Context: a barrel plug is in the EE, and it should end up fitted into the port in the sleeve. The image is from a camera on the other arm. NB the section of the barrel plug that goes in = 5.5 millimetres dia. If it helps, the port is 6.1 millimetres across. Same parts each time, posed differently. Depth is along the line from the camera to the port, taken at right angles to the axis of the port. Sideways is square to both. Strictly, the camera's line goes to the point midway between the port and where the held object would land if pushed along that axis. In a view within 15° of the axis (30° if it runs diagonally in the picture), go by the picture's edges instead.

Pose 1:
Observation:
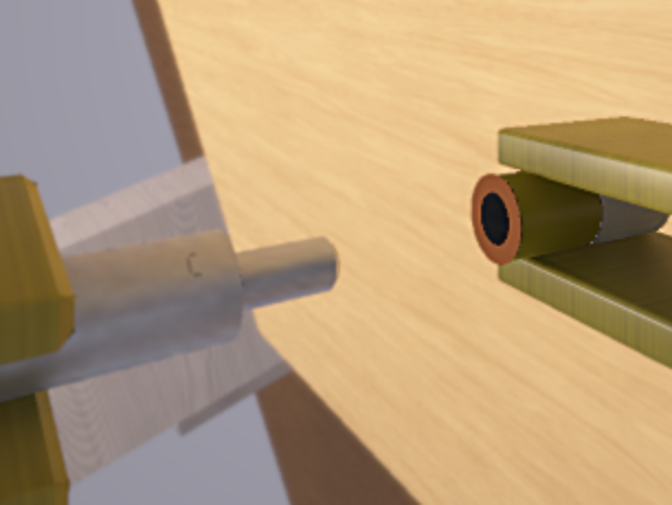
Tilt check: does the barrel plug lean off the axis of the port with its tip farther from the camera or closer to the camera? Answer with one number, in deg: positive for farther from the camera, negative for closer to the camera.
+2.7

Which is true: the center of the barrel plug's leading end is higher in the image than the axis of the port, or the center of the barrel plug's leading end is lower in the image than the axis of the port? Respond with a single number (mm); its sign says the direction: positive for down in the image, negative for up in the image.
+1.5

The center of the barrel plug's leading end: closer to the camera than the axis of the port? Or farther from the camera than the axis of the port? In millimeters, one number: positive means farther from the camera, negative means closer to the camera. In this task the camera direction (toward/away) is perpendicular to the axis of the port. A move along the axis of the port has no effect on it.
-0.2
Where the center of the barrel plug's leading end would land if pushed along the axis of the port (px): (498, 231)

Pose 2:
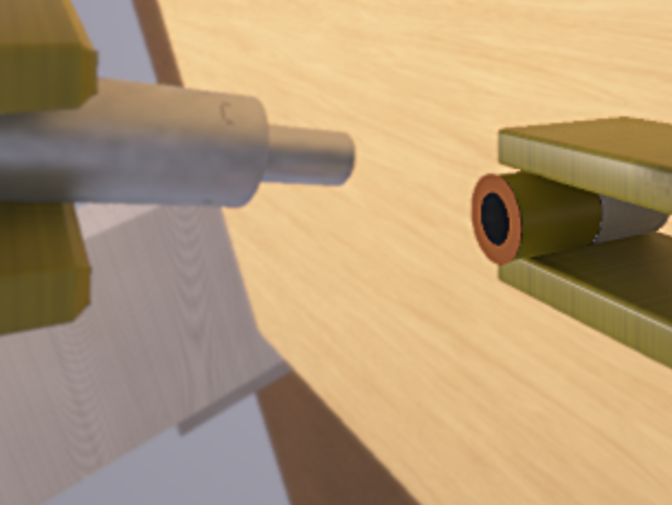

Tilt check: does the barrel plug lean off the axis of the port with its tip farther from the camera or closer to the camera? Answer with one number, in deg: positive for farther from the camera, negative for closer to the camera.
+8.5

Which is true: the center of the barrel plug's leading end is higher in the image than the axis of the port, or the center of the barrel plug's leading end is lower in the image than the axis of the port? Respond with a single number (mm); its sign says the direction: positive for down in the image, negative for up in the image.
-8.4

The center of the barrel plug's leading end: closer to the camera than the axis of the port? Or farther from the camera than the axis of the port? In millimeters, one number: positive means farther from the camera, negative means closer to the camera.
-4.2
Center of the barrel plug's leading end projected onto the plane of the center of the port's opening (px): (504, 142)

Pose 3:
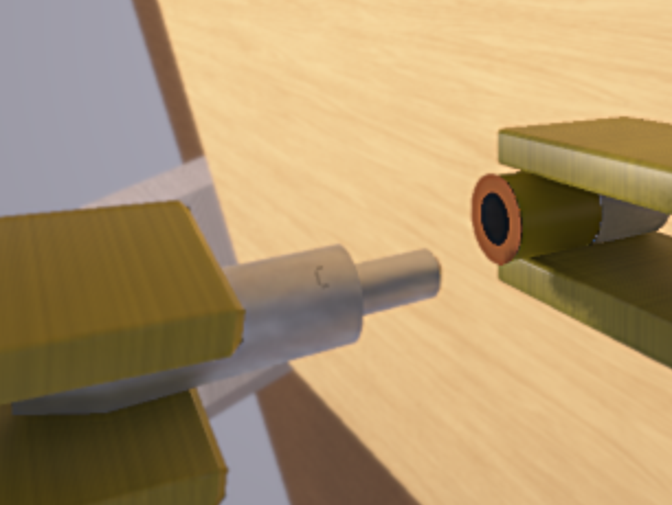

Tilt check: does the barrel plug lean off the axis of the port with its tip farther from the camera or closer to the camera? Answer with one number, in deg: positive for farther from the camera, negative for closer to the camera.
-1.3

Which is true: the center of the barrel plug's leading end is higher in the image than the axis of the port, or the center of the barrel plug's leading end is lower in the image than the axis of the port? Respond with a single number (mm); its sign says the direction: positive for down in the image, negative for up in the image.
+4.5

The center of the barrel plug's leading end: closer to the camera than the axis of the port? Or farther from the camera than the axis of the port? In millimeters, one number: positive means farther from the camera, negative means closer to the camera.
+3.6
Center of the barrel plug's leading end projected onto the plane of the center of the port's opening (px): (485, 261)

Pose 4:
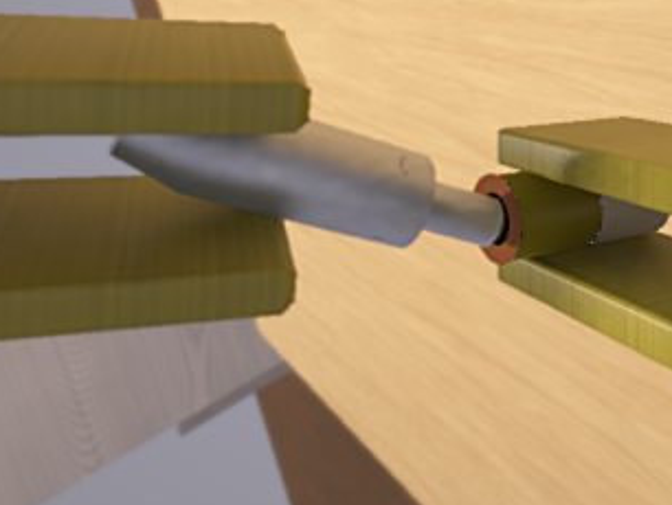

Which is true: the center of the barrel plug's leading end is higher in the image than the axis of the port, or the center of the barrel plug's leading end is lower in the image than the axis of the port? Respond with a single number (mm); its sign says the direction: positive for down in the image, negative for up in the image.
+0.6

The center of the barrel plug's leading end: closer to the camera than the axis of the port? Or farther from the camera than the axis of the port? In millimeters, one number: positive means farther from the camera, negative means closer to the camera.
-1.1
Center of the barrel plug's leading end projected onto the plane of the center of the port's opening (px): (500, 222)

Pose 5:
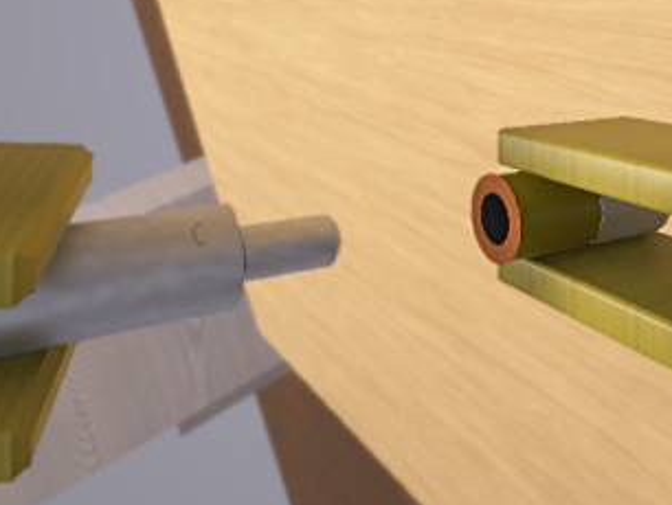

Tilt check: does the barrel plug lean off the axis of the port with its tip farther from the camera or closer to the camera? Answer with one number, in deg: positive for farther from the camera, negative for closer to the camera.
-0.5

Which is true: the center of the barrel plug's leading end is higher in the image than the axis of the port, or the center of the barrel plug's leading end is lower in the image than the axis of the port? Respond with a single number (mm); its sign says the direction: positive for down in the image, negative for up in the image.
-0.7

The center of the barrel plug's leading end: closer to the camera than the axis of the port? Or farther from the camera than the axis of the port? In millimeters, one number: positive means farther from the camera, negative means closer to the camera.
+2.4
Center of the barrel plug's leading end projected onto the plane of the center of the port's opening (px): (483, 214)

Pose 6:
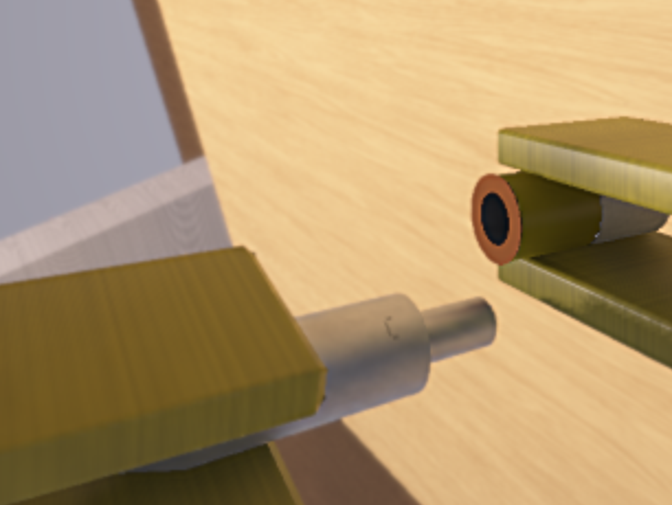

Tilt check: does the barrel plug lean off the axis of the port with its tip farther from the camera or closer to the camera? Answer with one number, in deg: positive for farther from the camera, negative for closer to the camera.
+3.2

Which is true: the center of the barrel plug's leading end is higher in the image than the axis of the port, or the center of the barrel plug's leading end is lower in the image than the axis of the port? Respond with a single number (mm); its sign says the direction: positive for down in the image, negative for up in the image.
+10.7
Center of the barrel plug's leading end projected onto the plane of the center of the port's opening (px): (497, 317)

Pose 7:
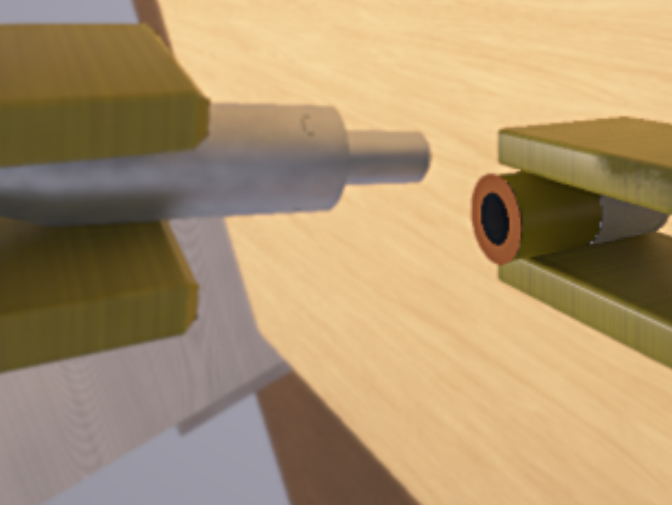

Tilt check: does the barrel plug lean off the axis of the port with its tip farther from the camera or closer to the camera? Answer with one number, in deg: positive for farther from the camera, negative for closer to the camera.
+3.1

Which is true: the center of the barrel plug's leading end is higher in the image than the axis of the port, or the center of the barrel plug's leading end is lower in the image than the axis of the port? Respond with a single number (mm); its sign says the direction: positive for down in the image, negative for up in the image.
-7.7

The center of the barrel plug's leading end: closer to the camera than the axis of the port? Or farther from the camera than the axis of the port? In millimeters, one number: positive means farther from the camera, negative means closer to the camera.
-5.1
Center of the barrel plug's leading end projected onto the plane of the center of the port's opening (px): (509, 147)

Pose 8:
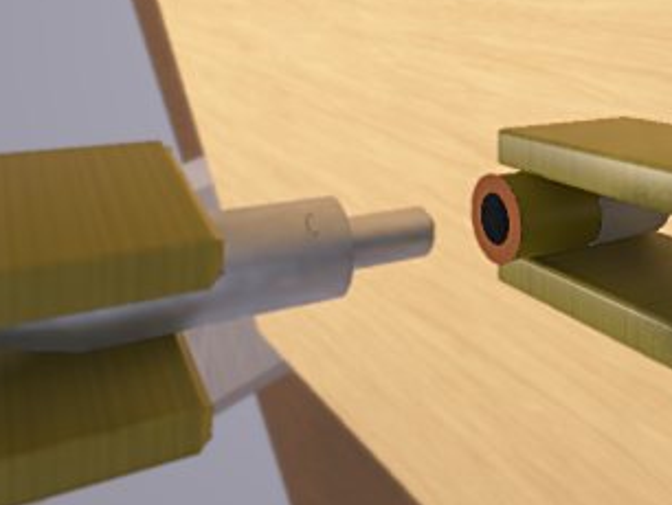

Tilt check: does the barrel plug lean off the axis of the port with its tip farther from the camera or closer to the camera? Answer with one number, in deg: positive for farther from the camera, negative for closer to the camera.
0.0

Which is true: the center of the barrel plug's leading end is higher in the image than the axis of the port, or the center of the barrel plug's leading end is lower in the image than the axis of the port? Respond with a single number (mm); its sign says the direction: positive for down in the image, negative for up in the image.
0.0

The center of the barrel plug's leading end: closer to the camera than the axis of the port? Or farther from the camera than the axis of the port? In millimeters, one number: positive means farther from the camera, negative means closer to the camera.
0.0
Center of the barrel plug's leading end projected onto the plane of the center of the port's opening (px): (494, 218)
